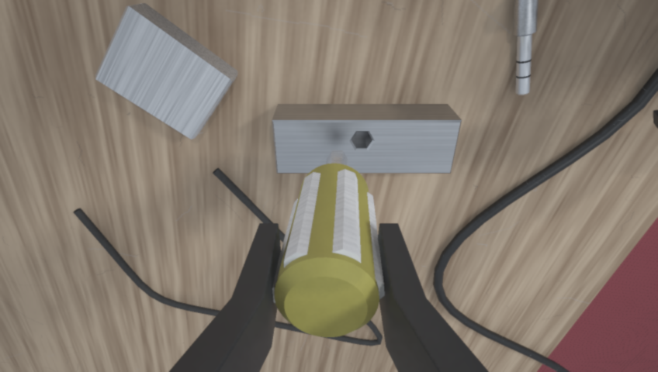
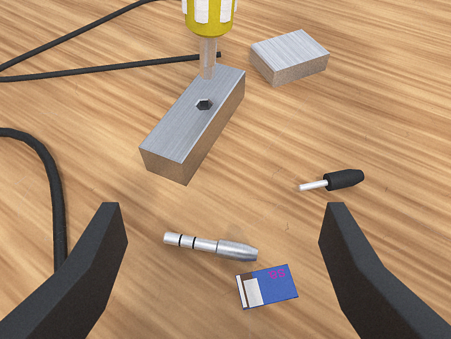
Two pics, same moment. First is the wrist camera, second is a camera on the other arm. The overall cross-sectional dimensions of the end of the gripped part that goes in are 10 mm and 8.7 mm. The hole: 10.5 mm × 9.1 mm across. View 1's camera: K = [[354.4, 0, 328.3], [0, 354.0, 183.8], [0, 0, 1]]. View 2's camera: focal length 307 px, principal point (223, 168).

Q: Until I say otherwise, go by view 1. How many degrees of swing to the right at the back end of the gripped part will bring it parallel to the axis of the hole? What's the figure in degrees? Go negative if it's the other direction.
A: 2
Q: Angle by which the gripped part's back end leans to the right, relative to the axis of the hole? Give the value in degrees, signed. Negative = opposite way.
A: -2
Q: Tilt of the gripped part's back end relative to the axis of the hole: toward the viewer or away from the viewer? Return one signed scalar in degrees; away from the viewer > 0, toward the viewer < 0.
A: -4
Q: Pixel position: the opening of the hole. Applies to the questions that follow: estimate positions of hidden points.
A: (362, 141)
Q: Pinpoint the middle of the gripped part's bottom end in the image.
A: (337, 158)
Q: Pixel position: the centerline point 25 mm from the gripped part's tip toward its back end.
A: (335, 182)
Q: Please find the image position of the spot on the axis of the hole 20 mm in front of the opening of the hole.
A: (365, 159)
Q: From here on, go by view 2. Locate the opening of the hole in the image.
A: (204, 104)
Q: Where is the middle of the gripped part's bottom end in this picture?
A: (207, 76)
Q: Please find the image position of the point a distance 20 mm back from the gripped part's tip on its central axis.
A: (208, 47)
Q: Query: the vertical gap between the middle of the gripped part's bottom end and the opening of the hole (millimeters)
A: 12
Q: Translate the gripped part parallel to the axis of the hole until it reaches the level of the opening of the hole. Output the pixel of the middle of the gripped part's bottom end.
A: (208, 91)
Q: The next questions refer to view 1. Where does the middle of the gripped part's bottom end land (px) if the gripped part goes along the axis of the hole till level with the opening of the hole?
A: (336, 147)
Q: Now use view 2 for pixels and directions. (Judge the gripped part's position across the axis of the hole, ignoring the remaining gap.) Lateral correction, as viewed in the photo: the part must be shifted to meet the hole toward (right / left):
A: Left
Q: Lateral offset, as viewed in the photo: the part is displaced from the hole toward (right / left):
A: Right
